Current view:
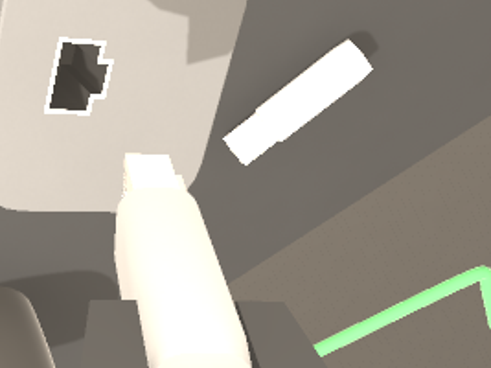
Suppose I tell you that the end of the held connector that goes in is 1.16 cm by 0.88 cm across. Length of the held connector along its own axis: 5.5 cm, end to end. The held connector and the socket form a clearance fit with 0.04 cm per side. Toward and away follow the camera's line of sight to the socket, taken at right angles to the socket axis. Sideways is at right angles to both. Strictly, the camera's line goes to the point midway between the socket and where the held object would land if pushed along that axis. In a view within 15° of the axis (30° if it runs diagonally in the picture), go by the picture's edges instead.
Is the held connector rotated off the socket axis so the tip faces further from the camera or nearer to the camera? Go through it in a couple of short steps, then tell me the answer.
Tip at (144, 188)
30 mm back along its center line: (169, 285)
If it were straight, that would be at (240, 292)
The difference has a component of 45.1 px nearer to the camera
At about 5.69 px/mm, that's 45.1 / 5.69 = 7.9 mm
Its tail end leans asin(7.9 / 30) = 15° that way, so its tip points further from the camera
Answer: further

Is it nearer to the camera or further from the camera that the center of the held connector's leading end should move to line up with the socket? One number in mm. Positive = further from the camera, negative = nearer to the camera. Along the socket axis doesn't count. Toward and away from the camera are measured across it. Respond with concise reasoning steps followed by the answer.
Tip at (144, 188), socket at (74, 77)
Gap along the axis ≈ 27.5 mm
Pushed straight in, it lands at (79, 118)
Its miss has a component of 33.1 px further from the camera
Scale that way ≈ 4.86 px/mm
Offset = 33.1 / 4.86 = 6.8 mm
Answer: -6.8

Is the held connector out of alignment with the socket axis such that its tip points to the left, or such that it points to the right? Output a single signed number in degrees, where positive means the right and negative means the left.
11

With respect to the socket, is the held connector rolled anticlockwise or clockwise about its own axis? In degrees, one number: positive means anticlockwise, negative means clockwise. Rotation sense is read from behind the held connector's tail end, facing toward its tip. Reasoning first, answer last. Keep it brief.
Across its tip, its midline runs from (115, 187) to (172, 188)
Matched to the socket, that would run from (116, 183) to (171, 192)
So it's rolled about 10° anticlockwise
Answer: 10
